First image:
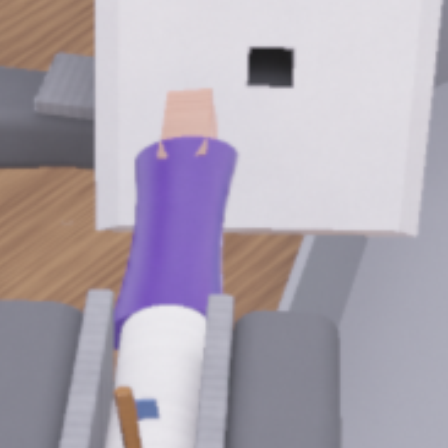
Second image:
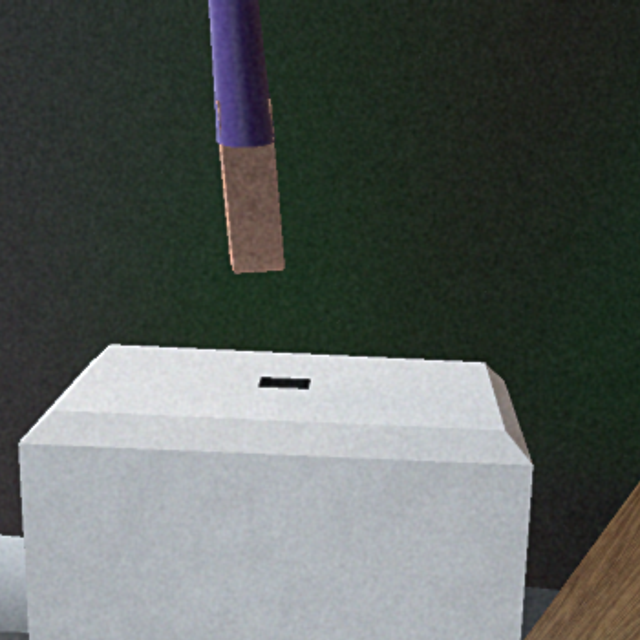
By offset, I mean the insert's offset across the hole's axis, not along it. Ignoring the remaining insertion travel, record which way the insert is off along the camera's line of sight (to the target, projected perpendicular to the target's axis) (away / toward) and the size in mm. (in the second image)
Toward, 6.9 mm

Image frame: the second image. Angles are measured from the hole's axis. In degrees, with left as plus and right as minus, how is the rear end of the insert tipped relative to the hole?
+5.4°

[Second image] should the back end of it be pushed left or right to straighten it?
right

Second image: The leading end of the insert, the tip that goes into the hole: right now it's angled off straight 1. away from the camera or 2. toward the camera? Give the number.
1

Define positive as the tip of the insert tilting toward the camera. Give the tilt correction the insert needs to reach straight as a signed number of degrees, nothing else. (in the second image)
3.2

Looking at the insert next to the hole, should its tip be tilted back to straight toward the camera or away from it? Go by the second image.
Its tip should be tilted back toward the camera.

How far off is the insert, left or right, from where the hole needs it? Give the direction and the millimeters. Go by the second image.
2.2 mm left
